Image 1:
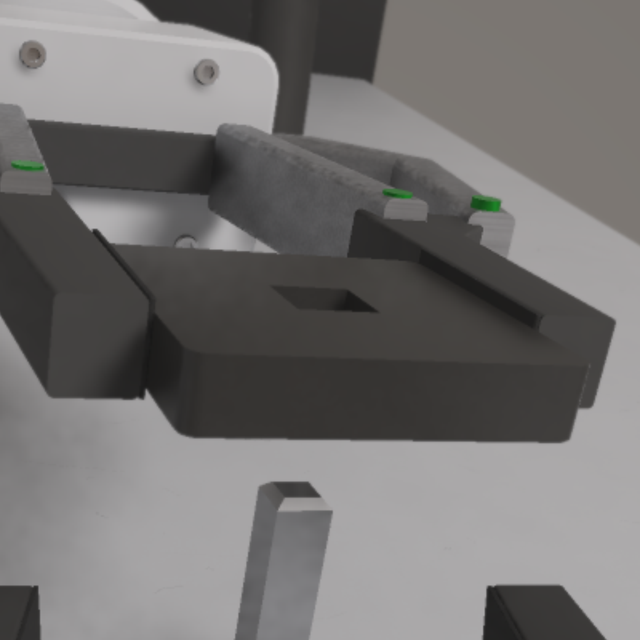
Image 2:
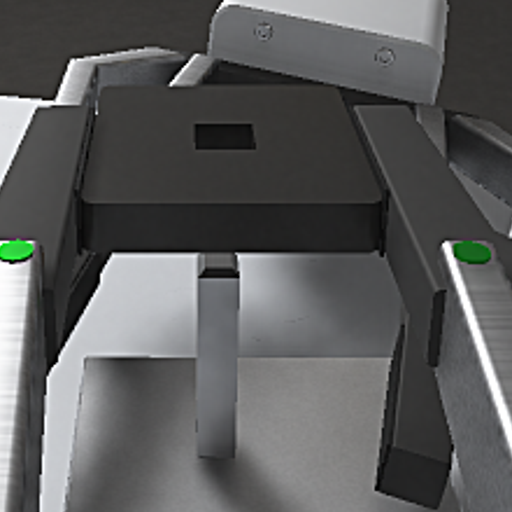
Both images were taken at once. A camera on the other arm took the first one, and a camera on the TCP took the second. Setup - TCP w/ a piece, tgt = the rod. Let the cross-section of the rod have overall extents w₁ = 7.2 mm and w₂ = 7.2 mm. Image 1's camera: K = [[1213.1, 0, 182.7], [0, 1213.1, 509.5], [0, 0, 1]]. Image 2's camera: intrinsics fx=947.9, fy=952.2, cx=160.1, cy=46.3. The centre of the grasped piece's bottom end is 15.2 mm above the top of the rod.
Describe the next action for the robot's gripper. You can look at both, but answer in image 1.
It's lined up and straight, so slide it straight on.
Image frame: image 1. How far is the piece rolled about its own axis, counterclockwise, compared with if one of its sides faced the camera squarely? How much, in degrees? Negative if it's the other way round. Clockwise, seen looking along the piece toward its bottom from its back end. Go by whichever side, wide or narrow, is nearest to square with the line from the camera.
23
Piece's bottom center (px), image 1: [311, 371]
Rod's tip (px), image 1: [296, 489]
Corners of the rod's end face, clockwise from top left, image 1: [272, 481], [308, 481], [322, 497], [285, 497]
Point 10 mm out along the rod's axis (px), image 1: [309, 412]
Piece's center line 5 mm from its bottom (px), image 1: [318, 329]
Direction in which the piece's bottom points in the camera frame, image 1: [-0.12, 0.91, 0.41]
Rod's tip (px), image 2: [218, 260]
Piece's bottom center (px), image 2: [223, 182]
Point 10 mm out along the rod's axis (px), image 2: [219, 209]
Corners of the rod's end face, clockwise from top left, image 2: [204, 252], [231, 252], [232, 268], [204, 268]
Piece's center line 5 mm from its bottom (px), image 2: [224, 156]
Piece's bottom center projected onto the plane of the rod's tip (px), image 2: [222, 260]
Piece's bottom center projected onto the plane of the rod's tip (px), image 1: [291, 489]
